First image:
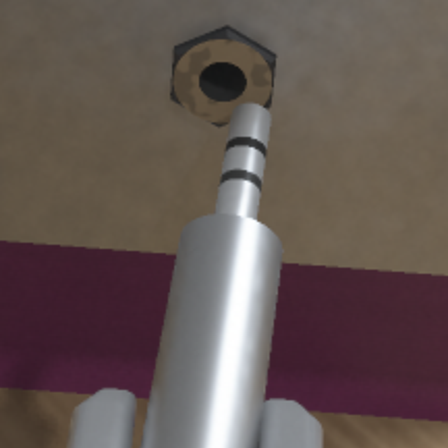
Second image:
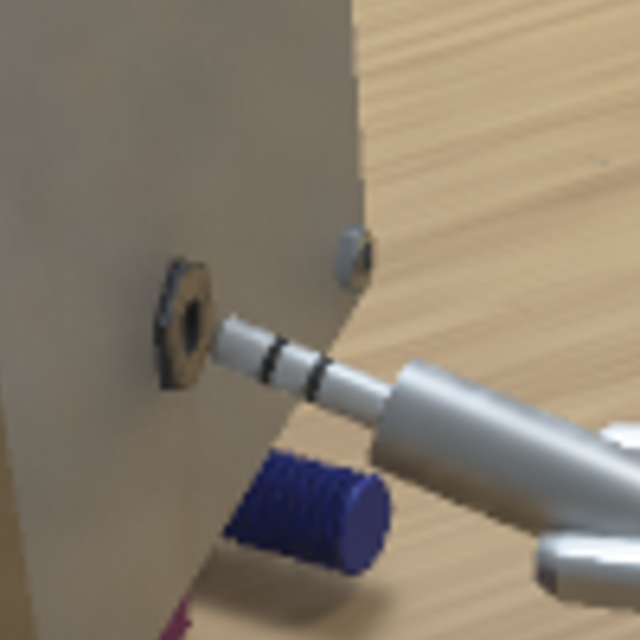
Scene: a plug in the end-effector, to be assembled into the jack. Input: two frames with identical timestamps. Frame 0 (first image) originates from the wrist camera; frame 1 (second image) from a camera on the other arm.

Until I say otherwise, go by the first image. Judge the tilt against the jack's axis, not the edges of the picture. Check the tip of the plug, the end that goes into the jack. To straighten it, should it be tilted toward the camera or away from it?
Away from it
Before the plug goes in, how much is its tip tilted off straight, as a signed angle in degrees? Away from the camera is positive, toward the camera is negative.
-16°
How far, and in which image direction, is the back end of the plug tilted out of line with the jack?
6° to the left
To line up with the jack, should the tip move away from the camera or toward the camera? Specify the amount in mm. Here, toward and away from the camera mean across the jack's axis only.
Toward, 2.5 mm
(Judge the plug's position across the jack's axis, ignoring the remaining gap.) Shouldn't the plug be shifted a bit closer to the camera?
Yes
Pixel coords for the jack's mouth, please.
(222, 81)
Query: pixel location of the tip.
(252, 111)
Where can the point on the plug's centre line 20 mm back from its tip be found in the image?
(221, 309)
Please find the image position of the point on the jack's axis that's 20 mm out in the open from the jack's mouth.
(214, 227)
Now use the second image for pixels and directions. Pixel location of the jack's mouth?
(191, 326)
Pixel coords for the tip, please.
(216, 337)
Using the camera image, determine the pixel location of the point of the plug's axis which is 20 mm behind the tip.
(470, 444)
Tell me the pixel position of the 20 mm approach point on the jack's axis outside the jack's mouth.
(464, 353)
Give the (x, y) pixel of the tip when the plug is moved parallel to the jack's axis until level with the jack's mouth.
(207, 336)
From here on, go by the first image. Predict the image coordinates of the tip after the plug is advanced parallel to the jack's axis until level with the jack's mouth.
(252, 107)
